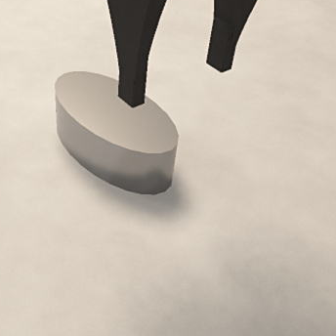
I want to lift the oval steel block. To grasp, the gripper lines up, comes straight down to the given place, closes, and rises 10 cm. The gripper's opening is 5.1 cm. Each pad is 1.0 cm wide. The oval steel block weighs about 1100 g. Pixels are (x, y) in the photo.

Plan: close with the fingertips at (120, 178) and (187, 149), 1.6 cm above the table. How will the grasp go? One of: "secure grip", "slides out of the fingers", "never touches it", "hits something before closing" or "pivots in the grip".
slides out of the fingers
